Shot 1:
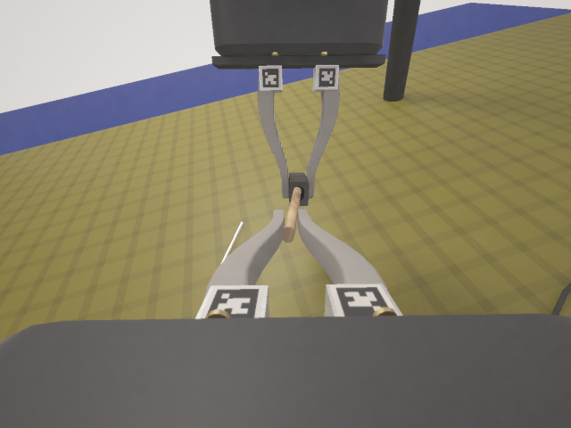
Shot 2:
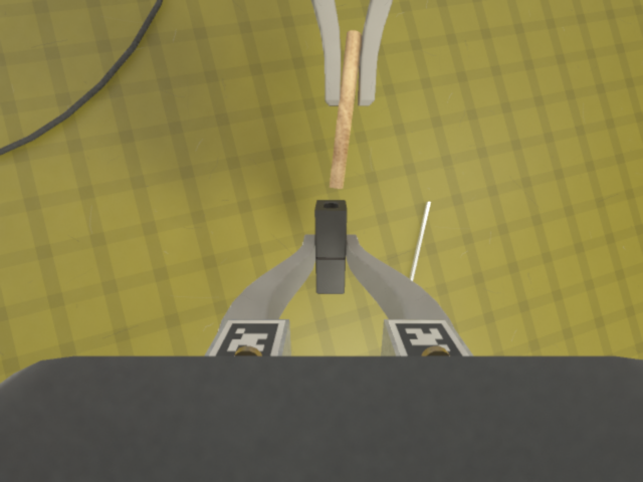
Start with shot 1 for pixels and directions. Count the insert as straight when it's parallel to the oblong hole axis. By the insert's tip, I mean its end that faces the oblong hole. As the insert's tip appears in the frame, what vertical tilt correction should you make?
Tip tilted down
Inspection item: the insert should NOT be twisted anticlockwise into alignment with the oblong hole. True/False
False
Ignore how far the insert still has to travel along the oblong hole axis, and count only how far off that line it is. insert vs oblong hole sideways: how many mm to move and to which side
2 mm, right
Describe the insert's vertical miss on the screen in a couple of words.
Too far up
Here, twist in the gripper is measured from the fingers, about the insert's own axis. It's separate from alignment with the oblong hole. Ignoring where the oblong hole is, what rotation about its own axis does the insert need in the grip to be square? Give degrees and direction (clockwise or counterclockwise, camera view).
11° counterclockwise
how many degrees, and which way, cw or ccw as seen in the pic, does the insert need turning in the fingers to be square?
11° ccw
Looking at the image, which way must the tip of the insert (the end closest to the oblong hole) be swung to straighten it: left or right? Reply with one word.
left
